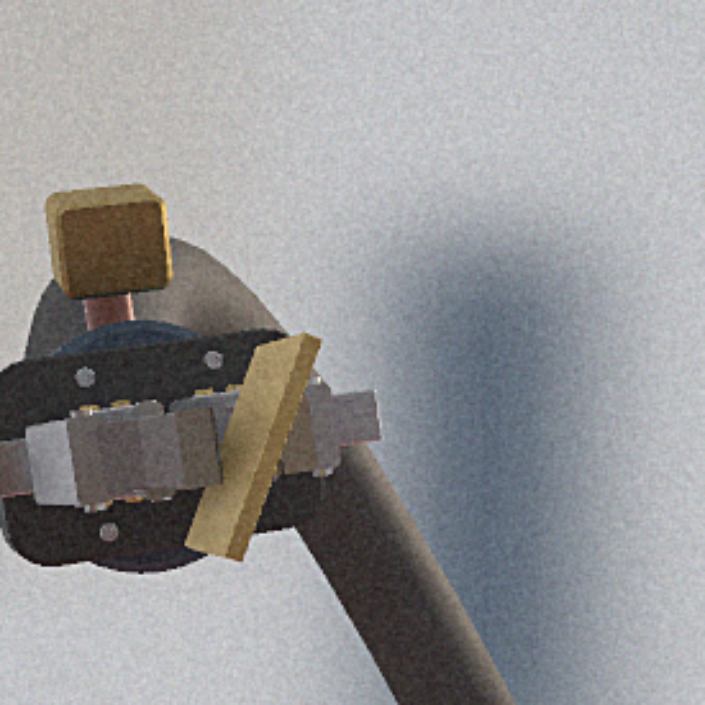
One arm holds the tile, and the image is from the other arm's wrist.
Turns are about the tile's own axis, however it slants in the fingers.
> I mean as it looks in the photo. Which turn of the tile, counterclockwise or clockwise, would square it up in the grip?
Counterclockwise
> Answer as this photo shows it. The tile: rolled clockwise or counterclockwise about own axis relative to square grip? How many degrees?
Clockwise, 29°
